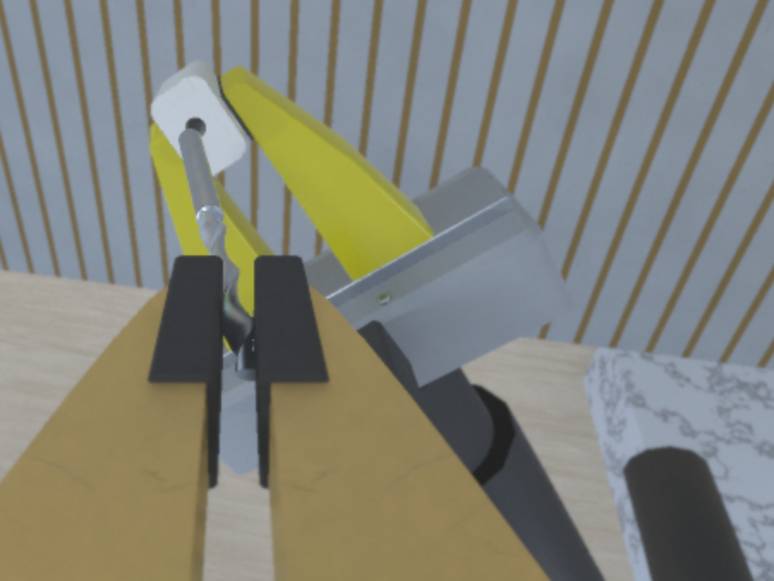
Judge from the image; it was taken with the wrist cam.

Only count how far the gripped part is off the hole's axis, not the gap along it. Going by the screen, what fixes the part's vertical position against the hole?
Bring it lower
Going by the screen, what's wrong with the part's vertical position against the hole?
It's high
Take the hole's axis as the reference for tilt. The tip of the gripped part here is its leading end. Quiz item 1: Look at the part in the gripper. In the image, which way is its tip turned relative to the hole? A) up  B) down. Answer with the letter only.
A
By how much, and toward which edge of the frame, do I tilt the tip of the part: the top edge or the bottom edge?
12° toward the bottom edge
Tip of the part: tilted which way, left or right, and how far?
10° to the left
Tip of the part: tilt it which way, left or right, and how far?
10° to the right
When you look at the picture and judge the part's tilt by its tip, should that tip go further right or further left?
The tip should go further right.
